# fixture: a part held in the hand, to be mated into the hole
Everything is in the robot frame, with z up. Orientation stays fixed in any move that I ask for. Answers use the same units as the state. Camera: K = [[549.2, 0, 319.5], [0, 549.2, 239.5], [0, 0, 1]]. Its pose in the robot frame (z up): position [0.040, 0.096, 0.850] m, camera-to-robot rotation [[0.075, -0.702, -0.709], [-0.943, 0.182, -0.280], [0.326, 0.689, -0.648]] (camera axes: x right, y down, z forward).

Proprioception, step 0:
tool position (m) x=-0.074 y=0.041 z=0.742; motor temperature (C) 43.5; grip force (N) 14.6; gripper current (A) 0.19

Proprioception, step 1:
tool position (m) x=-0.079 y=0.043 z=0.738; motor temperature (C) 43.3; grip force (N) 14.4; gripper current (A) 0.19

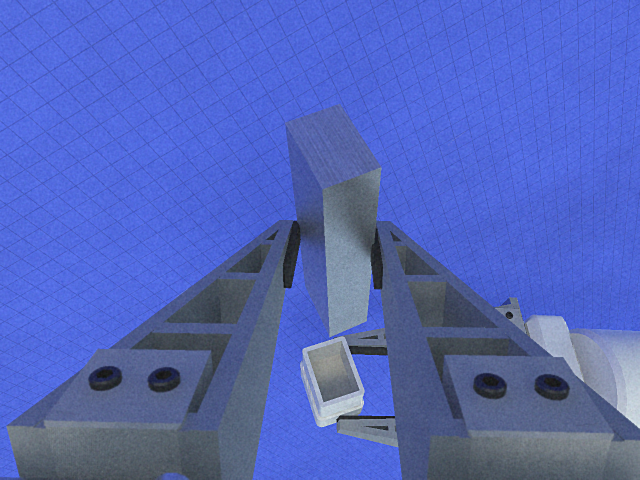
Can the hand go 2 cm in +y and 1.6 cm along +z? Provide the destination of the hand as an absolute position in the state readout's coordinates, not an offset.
x=-0.079 y=0.063 z=0.754
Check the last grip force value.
14.4 N
